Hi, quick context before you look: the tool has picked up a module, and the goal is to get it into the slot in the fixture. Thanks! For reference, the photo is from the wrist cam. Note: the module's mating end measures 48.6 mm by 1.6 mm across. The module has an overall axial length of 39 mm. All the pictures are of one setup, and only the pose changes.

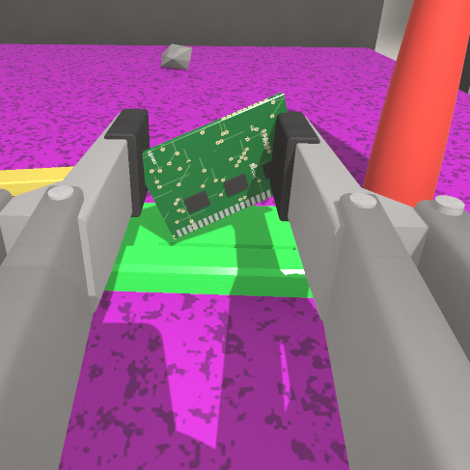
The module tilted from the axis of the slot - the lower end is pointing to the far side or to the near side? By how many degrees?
Far side, 17°

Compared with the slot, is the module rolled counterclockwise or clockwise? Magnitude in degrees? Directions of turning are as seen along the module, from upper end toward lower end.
Counterclockwise, 17°

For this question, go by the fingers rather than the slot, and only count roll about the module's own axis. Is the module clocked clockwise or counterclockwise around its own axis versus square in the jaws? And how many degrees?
Counterclockwise, 19°
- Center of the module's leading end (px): [237, 210]
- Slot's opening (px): [226, 245]

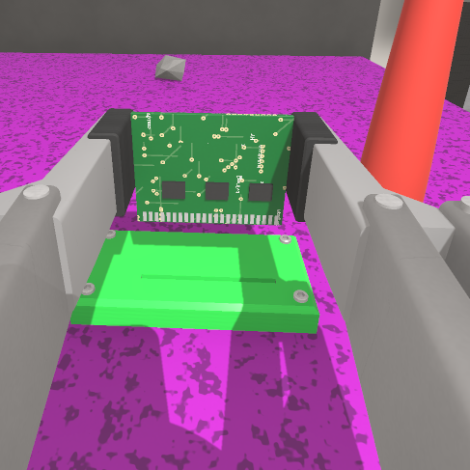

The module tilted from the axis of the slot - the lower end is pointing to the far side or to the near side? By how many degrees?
0°

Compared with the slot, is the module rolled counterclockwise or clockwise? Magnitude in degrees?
0°

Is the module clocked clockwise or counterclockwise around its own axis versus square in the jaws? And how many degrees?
0°
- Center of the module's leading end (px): [209, 222]
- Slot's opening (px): [207, 278]

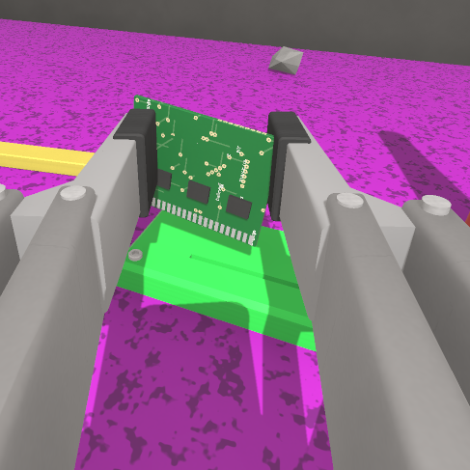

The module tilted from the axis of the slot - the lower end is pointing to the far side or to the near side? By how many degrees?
Far side, 2°

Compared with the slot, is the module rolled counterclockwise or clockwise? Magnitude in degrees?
Clockwise, 4°

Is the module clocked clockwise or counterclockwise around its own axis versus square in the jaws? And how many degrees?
Clockwise, 23°
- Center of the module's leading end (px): [188, 219]
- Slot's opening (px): [259, 275]

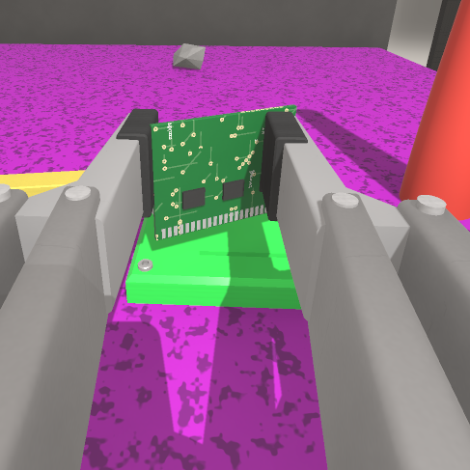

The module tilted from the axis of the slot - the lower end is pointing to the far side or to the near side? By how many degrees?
0°

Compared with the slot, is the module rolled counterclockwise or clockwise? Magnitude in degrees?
Counterclockwise, 26°

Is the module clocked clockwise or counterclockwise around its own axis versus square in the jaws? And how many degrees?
Counterclockwise, 26°
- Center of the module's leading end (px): [223, 222]
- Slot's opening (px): [271, 255]
